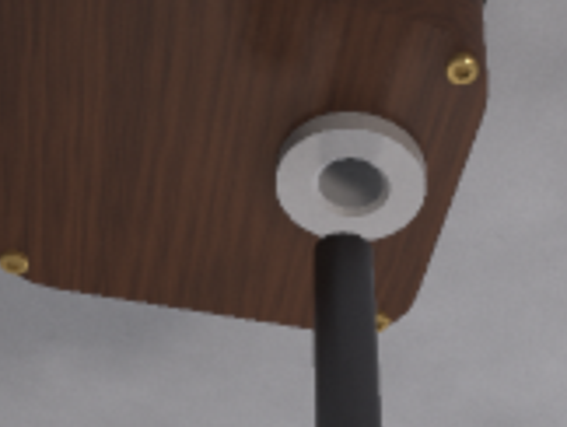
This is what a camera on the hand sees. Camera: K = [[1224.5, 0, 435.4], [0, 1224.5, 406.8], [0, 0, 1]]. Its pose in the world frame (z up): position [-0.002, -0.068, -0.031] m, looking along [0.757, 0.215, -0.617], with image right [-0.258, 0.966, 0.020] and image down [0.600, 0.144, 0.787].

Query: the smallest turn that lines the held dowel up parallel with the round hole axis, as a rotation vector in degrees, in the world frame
[3, -1, 0]
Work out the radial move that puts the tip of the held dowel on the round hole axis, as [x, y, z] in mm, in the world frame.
[-0.3, 0.8, 0.0]
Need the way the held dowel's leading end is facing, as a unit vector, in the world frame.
[-0.02, -0.06, -1.00]
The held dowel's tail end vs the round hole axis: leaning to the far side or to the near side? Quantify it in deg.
2° to the far side
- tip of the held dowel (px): (342, 248)
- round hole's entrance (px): (350, 187)
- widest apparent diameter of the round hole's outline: 66 px
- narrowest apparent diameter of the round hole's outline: 50 px
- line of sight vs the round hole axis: 42°
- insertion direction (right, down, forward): [-0.02, -0.79, 0.62]
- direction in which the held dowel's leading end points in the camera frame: [-0.07, -0.81, 0.59]
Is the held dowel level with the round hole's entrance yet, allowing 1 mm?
no
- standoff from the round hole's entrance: 0.0128 m
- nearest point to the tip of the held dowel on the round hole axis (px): (348, 248)
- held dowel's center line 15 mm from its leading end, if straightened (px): (339, 326)
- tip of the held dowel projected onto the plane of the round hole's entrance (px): (344, 188)
